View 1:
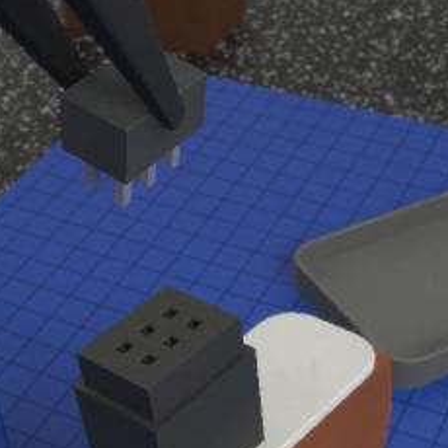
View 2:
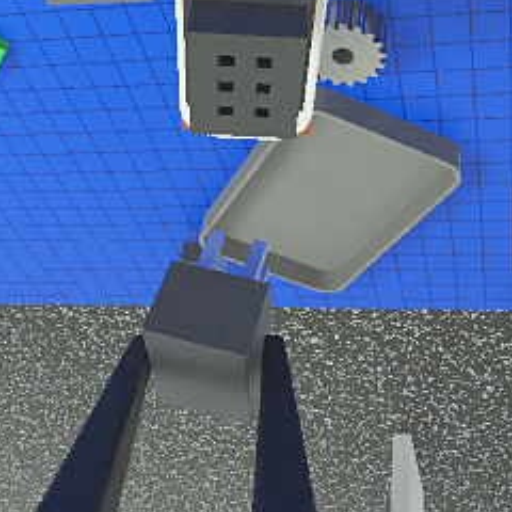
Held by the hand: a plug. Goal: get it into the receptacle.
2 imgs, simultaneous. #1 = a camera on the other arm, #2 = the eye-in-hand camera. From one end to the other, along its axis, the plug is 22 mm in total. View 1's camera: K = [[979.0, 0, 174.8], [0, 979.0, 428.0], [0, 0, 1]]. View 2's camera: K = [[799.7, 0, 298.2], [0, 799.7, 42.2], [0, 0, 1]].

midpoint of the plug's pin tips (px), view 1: (132, 174)
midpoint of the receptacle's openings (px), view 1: (158, 334)
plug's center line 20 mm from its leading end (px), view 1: (134, 93)
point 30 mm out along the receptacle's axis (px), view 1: (138, 227)
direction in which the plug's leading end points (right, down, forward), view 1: [-0.05, 0.59, 0.81]
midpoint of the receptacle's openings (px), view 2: (245, 89)
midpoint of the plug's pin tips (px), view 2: (241, 264)
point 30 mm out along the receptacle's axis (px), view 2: (237, 204)
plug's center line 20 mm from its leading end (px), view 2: (204, 367)
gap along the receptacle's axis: 41.6 mm
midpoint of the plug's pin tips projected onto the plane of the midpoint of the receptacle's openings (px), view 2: (251, 95)
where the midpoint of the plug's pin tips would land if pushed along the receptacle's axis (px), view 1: (160, 328)
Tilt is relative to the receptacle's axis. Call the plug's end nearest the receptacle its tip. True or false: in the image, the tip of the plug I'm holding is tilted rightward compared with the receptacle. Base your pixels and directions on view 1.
False
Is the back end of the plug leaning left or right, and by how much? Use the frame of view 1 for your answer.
Right, 9°
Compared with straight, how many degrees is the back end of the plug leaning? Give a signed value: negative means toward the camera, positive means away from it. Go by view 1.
-12°
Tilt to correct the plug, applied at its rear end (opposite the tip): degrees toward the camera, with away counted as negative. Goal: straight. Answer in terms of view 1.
-12°
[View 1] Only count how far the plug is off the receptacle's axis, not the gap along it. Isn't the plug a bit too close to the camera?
No
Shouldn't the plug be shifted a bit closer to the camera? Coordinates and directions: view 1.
Yes
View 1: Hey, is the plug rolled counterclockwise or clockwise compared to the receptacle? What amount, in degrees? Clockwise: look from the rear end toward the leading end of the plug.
counterclockwise, 4°
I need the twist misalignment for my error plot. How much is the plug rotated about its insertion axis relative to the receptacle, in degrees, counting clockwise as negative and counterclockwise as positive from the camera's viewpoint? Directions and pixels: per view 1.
4°
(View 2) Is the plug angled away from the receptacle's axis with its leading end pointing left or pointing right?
right
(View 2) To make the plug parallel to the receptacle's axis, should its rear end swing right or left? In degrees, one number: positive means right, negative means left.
15
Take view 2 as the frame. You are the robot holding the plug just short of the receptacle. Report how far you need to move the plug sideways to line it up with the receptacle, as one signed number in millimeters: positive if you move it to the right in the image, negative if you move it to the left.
-1.4 mm
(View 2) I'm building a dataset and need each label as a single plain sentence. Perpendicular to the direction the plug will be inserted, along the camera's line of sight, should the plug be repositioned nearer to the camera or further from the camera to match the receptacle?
It should be repositioned nearer to the camera.
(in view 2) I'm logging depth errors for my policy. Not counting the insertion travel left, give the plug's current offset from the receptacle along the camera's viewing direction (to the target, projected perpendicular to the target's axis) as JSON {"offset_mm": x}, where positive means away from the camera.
{"offset_mm": 2.1}
